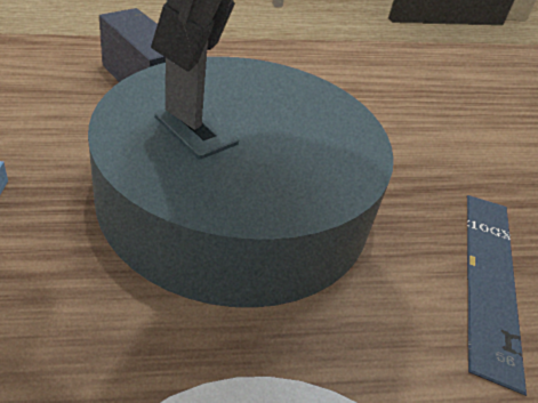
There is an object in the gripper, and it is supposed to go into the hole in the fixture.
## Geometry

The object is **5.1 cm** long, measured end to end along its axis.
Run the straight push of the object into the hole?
Not yet. Twist the object 9.4° clockwise, as seen from its top. Shift the object 5.1 mm to the right and 3.9 mm toward the viewer. Then push it straight in.
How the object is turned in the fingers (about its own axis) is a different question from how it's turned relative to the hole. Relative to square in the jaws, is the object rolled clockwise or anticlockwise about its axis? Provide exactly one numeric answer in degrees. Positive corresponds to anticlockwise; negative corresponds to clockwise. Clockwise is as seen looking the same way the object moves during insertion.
-17.4
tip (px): (182, 117)
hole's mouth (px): (195, 124)
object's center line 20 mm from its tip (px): (184, 74)
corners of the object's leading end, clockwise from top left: (164, 109), (172, 106), (201, 126), (194, 130)
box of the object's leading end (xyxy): [164, 106, 201, 130]
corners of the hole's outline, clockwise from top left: (175, 114), (188, 110), (217, 135), (203, 140)
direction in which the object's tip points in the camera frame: [-0.06, 0.79, 0.61]
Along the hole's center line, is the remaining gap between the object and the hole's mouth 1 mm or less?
yes
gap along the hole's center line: 0.4 mm
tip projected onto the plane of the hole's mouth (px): (182, 118)
